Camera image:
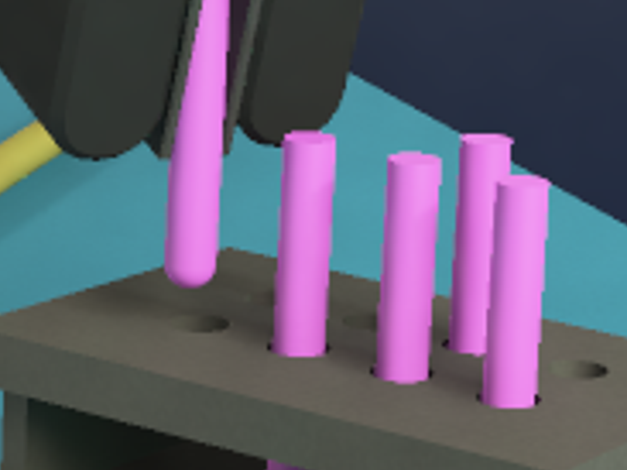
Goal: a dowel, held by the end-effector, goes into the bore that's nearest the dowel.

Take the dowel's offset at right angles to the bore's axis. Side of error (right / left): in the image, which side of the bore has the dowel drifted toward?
Left
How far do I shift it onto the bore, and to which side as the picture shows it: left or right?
1 mm to the right
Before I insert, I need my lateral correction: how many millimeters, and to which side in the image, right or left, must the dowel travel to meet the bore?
1 mm, right
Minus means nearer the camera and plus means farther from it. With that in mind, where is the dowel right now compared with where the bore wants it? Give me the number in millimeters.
-2 mm
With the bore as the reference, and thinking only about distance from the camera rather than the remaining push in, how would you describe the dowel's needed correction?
Further from the camera
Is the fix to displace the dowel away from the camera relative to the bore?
Yes
